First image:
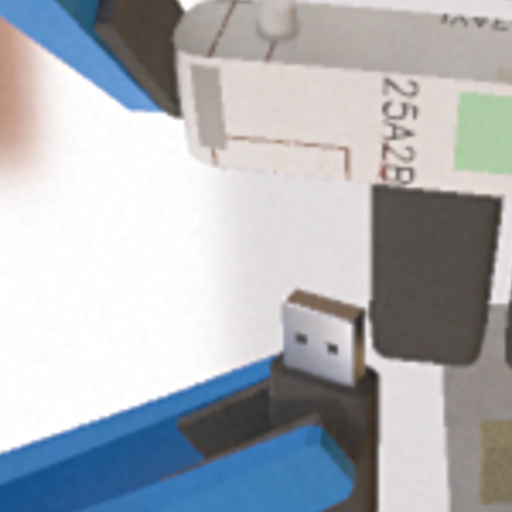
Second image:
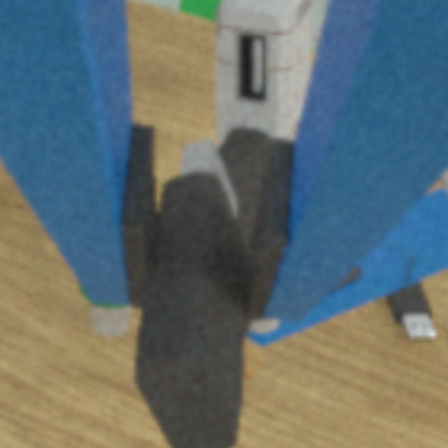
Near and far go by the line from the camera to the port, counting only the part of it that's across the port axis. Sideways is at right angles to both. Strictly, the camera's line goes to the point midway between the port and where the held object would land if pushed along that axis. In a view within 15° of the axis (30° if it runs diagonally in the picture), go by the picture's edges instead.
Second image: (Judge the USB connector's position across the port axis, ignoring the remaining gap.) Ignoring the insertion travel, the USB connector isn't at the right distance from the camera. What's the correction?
Bring it closer to the camera.
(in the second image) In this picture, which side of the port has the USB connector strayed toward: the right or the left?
It has strayed toward the right.
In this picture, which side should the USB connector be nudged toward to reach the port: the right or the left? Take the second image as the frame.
It should be nudged toward the left.
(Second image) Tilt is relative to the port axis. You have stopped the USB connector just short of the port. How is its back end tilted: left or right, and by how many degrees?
Right, 13°
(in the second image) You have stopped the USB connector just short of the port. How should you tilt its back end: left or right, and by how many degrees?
Left, 13°
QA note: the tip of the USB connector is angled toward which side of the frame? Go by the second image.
Left
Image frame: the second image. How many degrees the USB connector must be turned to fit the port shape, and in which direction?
18° clockwise
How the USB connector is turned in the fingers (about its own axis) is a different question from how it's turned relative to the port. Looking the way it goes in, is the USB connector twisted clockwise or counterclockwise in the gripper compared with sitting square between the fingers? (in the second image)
It's twisted counterclockwise in the gripper.
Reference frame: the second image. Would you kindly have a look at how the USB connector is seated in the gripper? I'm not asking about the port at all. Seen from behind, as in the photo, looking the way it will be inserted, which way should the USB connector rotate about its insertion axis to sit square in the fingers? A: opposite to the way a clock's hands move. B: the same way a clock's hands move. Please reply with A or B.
B
